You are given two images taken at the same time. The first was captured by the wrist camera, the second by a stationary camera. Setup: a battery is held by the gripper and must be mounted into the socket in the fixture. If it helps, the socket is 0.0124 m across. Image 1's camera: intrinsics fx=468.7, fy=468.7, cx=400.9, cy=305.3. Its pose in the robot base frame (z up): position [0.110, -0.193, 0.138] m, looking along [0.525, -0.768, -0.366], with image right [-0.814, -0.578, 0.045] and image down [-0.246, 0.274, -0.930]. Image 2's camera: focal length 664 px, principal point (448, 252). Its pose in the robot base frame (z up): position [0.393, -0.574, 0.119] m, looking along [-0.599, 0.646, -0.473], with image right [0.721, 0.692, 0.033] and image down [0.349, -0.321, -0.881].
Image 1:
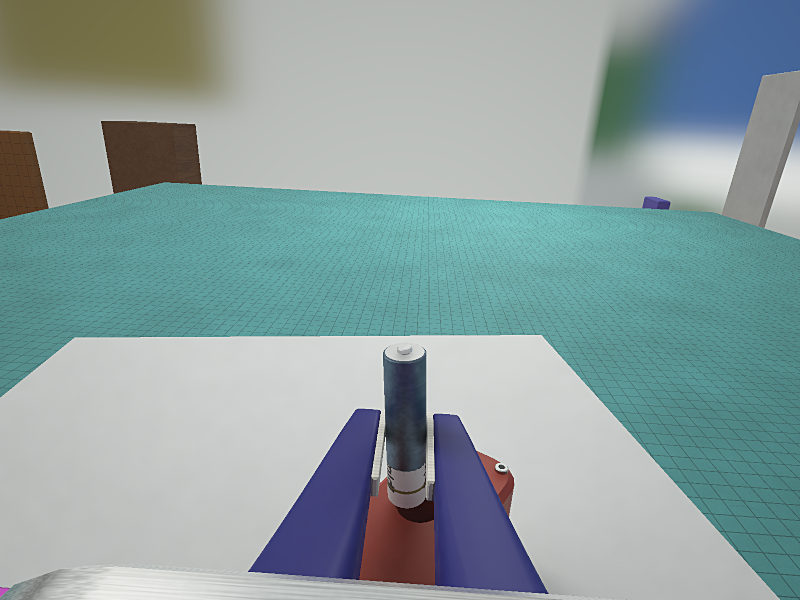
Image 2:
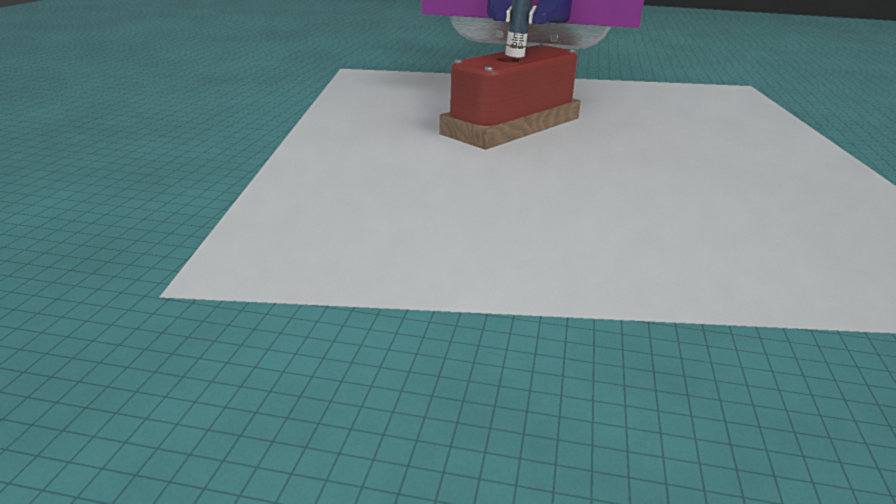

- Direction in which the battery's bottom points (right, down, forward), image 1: [0.02, 0.93, 0.38]
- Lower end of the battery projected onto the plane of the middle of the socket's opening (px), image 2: (514, 60)
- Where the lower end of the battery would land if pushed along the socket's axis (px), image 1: (406, 502)
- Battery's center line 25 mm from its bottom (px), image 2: (521, 7)
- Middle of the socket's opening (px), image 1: (418, 503)
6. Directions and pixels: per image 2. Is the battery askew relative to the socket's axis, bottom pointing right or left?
Left
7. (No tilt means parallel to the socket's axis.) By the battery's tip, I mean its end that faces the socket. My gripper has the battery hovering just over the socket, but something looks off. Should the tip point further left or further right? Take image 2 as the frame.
Further right.
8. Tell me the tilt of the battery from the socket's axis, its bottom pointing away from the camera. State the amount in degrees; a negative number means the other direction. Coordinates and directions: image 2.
0
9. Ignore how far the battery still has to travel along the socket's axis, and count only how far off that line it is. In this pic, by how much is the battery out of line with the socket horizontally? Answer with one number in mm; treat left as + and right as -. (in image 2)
-3.4 mm
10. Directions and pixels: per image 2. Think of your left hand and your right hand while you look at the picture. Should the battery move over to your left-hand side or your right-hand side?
It should move over to the left-hand side.
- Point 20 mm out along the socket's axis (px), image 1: (423, 444)
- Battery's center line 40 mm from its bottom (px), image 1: (404, 366)
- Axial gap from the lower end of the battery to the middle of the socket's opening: 2.7 mm
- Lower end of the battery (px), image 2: (514, 55)
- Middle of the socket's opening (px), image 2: (508, 59)
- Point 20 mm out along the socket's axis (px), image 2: (510, 22)
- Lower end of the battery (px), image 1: (406, 494)
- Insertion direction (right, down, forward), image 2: [-0.03, 0.88, 0.47]
